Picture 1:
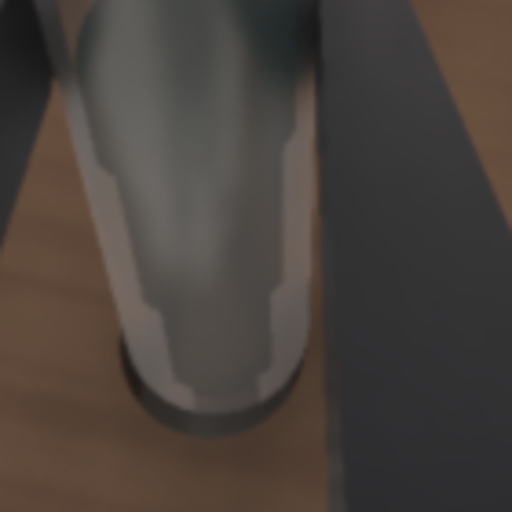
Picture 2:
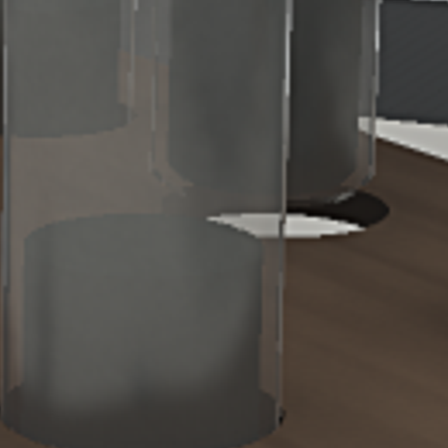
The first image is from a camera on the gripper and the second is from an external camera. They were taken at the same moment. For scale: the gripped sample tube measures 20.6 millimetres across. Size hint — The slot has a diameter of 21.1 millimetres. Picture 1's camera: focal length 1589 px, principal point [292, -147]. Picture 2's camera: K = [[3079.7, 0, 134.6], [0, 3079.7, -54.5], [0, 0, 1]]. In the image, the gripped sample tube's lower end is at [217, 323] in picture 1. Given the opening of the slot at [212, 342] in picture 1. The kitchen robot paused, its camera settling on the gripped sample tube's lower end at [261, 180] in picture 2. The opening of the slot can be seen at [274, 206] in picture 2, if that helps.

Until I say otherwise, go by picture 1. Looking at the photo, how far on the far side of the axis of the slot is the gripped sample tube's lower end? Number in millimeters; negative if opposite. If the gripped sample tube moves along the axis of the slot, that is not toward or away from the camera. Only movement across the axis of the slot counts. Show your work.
Picture 1: tip at [217, 323], slot at [212, 342]
Picture 2: tip at [261, 180], slot at [274, 206]
Let g be the gap along the axis, d the offset away from picture 1's camera, and s the offset to the right in picture 1
s ≈ 0.7 mm
In picture 1 it looks 1.9 mm out along the axis: 0.29 g + 0.96 d - 0.01 s = 1.9
In picture 2 it looks 2.3 mm out along the axis: 0.97 g - 0.2 d + 0.15 s = 2.3
Solving: g = 2.5 mm, d = 1.2 mm
Answer: 1.2
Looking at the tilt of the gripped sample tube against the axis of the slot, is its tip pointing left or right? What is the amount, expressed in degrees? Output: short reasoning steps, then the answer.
Tip at [217, 323]
50 mm back along its center line: [195, 134]
If it were straight, that would be at [205, 140]
The difference has a component of 9.7 px left
At about 11.57 px/mm, that's 9.7 / 11.57 = 0.8 mm
Its tail end leans asin(0.8 / 50) = 1° that way, so its tip points right
Answer: 1 degree right
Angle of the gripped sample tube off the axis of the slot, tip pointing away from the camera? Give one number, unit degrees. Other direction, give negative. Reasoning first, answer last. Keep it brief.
Tip at [217, 323]
50 mm back along its center line: [195, 134]
If it were straight, that would be at [205, 140]
The difference has a component of 7.1 px farther from the camera
At about 10.69 px/mm, that's 7.1 / 10.69 = 0.7 mm
Its tail end leans asin(0.7 / 50) = 1° that way, so its tip points closer to the camera
Answer: -1
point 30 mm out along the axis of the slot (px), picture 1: [205, 248]
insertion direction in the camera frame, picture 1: [-0.02, 0.56, 0.83]
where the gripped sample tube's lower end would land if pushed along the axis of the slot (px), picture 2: [260, 207]
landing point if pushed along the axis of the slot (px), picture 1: [217, 330]
